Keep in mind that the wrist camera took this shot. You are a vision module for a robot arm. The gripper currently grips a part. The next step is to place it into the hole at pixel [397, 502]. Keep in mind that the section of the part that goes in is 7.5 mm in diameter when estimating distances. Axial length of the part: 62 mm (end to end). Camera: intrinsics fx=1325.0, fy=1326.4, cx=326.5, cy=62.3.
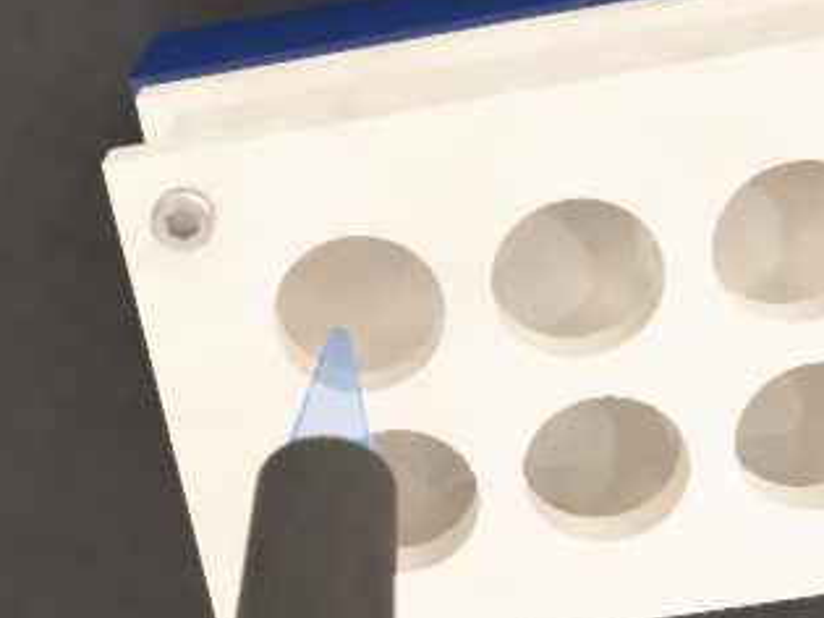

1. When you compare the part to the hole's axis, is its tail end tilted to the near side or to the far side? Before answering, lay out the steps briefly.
If it were straight, the part would be seen about 28° from end-on
It's seen about 36° from end-on
Its tail end leans 36 - 28 = 8° to the far side, so its tip points to the near side
Answer: Far side
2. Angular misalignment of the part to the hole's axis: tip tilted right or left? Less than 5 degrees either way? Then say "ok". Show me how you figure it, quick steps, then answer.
Tip at (339, 334)
20 mm back along its center line: (324, 511)
If it were straight, that would be at (337, 476)
The difference has a component of 13.9 px left
At about 14.8 px/mm, that's 13.9 / 14.8 = 0.9 mm
Its tail end leans asin(0.9 / 20) = 3° that way, so its tip points right
Answer: ok
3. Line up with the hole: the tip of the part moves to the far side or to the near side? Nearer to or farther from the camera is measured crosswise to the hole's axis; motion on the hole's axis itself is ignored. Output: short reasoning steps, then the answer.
Tip at (339, 334), hole at (397, 502)
Gap along the axis ≈ 1.2 mm
Pushed straight in, it lands at (339, 327)
Its miss has a component of 176.1 px to the near side
Scale that way ≈ 10.54 px/mm
Offset = 176.1 / 10.54 = 16.7 mm
Answer: Far side
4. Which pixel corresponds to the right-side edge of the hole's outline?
(480, 501)
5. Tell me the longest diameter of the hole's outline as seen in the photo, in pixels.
166
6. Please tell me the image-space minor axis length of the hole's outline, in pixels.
143
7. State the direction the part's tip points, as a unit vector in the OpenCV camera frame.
[0.06, -0.42, 0.91]
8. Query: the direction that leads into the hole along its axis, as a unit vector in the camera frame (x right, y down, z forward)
[0.02, -0.28, 0.96]
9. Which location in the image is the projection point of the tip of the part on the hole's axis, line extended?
(398, 511)
